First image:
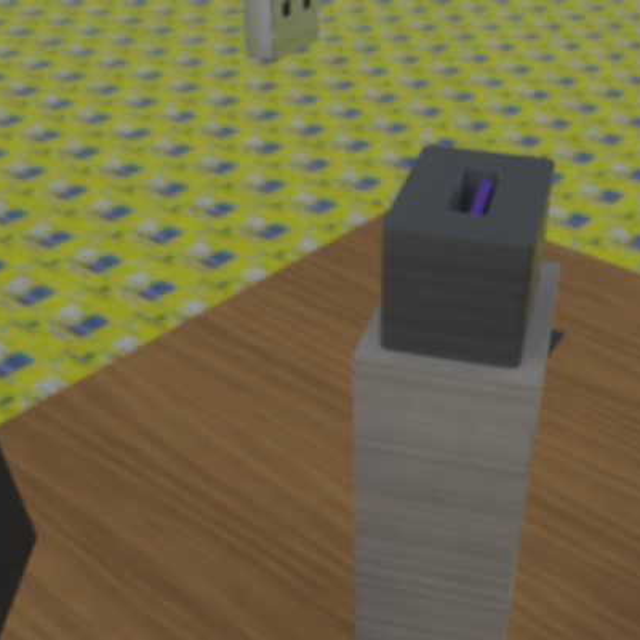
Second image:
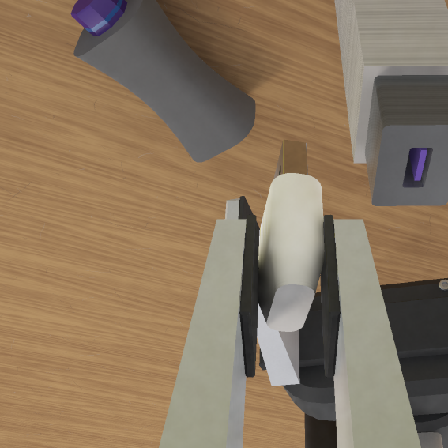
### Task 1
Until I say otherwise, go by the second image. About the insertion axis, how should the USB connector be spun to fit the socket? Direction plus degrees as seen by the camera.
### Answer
CCW 11°
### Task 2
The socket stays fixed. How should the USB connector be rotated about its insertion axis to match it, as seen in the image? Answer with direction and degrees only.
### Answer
counterclockwise 11 degrees
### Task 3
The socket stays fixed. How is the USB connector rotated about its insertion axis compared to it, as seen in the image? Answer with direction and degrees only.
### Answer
clockwise 11 degrees
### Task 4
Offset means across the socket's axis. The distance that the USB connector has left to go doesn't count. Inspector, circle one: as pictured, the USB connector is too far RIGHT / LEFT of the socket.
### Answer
Left
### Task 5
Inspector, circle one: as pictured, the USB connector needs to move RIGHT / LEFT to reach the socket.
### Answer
Right
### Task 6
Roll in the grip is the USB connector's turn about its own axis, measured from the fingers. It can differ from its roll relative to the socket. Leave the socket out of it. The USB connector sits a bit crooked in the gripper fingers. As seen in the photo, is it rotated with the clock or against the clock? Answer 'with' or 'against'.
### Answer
with
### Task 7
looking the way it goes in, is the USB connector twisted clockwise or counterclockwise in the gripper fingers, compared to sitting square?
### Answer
clockwise
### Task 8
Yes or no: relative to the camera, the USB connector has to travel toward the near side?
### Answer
No
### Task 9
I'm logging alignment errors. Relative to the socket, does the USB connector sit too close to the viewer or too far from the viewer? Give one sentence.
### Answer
It sits too close to the viewer.
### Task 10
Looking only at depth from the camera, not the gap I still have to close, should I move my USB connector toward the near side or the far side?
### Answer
Toward the far side.
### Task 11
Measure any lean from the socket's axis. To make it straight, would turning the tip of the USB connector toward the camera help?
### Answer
Yes
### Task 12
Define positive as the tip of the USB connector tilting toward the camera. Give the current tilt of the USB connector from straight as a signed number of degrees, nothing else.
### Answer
-3
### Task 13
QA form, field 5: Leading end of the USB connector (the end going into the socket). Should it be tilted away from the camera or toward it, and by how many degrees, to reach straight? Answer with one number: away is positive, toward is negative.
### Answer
-3°
